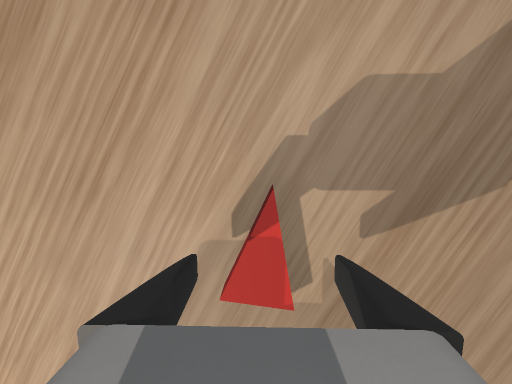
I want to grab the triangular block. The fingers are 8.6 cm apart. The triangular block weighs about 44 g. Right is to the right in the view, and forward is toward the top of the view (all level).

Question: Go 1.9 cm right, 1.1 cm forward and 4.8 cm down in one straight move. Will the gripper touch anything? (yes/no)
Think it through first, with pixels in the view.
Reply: Path of the gripper's tip: (265, 267) to (289, 227)
Height above the table: 3.3 cm to -1.4 cm
After 3.8 cm, a finger hits the table at (342, 228).
Answer: yes
